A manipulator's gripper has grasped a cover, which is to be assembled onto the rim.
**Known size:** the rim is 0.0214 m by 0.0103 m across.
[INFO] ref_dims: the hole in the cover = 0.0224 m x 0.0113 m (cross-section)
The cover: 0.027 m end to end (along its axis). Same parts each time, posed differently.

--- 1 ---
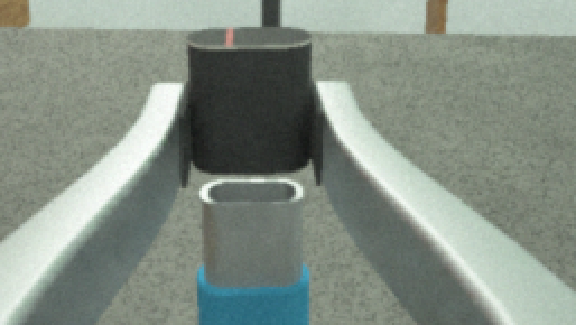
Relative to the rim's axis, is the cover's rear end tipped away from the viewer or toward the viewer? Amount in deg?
0 deg
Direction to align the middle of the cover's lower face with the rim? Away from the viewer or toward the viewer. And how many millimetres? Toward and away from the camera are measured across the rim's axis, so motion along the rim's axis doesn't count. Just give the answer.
0.0 mm
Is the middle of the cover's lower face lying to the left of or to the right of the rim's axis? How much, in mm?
0.0 mm
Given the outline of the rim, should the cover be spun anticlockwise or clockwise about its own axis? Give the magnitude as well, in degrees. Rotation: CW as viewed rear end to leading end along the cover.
0 deg
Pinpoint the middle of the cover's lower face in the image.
[251, 160]
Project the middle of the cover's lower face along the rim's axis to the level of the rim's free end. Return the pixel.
[251, 191]
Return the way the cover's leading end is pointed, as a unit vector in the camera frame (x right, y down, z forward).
[0.02, 0.97, 0.26]

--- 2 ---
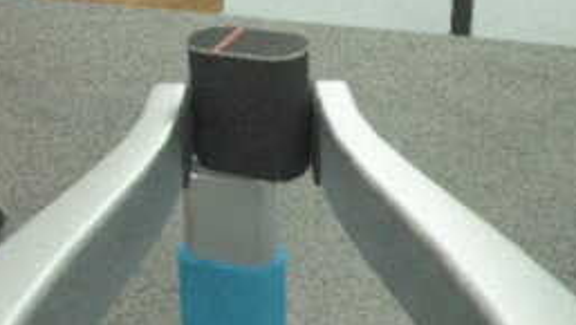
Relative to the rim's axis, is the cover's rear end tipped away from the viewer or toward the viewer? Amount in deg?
5 deg toward
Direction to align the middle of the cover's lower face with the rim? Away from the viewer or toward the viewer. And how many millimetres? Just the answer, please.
4.3 mm away
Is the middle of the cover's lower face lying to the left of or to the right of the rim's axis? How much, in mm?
5.0 mm right
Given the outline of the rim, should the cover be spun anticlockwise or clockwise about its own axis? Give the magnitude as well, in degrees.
5 deg anticlockwise
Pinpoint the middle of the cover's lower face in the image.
[252, 160]
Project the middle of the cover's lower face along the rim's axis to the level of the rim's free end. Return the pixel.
[252, 178]
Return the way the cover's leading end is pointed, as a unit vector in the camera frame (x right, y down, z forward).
[0.04, 0.94, 0.34]

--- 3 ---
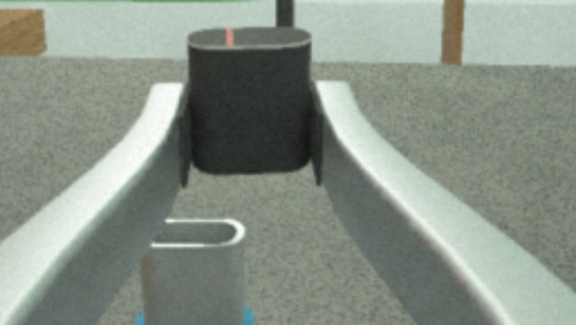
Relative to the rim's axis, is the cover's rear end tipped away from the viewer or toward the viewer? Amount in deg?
2 deg toward
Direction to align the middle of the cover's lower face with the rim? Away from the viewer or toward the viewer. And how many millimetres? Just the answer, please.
5.6 mm toward
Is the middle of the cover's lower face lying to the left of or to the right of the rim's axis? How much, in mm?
12.8 mm right
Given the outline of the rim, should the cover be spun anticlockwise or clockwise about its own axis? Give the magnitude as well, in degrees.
4 deg clockwise
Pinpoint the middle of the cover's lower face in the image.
[251, 160]
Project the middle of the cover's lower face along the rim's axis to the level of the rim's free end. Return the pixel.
[252, 215]
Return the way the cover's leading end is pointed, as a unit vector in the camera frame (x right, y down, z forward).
[0.02, 0.97, 0.26]

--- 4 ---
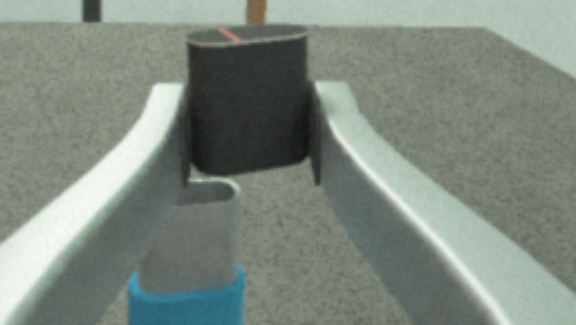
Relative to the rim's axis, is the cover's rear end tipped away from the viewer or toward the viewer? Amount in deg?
4 deg away
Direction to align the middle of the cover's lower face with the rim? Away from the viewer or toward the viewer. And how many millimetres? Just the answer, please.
3.1 mm toward
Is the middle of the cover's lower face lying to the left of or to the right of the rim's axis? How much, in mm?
12.4 mm right
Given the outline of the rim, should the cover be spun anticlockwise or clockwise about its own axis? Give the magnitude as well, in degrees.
3 deg clockwise
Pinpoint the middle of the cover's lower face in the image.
[251, 159]
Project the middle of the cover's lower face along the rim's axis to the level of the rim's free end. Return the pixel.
[250, 187]
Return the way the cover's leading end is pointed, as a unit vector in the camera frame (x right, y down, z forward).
[0.03, 0.98, 0.19]

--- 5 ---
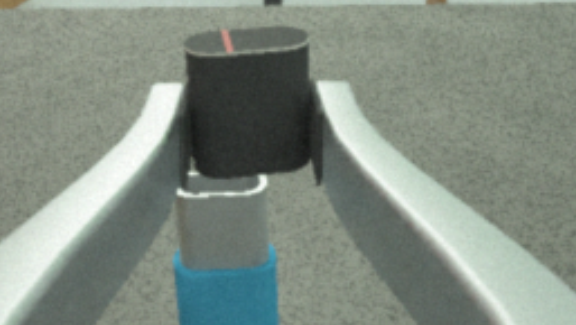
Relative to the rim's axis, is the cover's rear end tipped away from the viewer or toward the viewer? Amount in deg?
0 deg
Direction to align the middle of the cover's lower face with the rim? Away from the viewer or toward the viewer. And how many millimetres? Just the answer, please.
11.3 mm away
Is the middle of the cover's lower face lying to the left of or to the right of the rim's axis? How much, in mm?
7.4 mm right
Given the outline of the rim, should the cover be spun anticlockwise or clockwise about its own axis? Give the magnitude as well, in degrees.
7 deg clockwise
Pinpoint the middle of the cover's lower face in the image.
[252, 160]
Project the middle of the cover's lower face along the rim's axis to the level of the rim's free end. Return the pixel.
[254, 208]
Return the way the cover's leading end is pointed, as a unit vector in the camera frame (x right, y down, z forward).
[0.04, 0.95, 0.31]

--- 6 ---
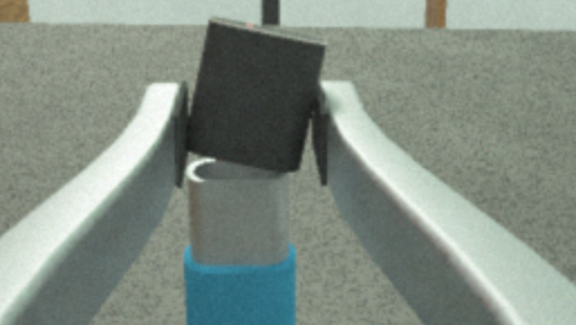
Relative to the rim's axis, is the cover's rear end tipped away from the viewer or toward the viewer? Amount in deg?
12 deg away
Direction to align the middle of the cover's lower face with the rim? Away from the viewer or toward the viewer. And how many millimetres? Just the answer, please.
3.0 mm away
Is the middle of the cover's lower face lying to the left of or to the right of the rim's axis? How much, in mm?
0.8 mm right
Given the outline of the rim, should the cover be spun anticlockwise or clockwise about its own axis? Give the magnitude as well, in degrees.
0 deg
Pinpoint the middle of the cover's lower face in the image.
[241, 156]
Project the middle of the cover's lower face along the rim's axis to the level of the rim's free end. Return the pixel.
[241, 176]
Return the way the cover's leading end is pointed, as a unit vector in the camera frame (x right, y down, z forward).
[-0.21, 0.98, 0.05]

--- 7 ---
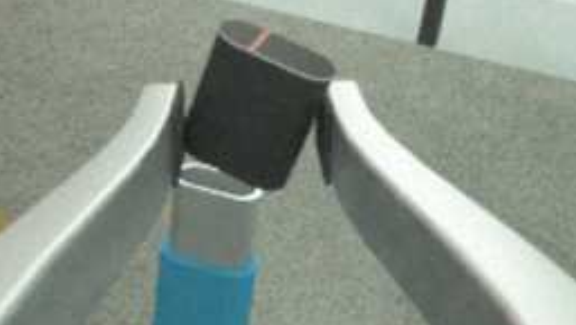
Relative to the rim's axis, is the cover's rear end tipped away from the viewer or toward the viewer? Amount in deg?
4 deg toward
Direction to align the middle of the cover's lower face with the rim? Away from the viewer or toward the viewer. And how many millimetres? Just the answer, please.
15.2 mm away
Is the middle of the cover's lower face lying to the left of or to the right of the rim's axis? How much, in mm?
2.7 mm right
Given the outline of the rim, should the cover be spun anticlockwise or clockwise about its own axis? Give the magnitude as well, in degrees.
0 deg
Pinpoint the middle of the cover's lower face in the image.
[233, 158]
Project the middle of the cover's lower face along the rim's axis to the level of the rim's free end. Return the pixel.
[225, 219]
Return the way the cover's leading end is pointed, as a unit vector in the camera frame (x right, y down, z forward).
[-0.33, 0.88, 0.35]

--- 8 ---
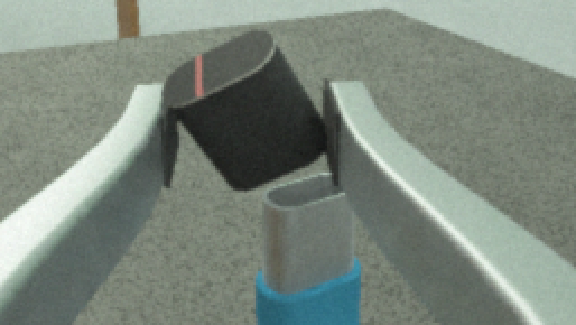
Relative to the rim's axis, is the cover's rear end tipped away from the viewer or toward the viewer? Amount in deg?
21 deg toward
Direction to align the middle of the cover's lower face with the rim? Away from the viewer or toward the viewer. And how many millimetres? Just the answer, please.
1.2 mm toward
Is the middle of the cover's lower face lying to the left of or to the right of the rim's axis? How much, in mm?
6.7 mm left
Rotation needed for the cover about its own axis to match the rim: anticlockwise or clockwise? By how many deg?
28 deg anticlockwise
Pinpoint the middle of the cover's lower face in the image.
[278, 156]
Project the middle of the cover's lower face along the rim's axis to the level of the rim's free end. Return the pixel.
[278, 186]
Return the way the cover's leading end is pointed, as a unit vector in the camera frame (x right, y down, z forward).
[0.46, 0.74, 0.50]
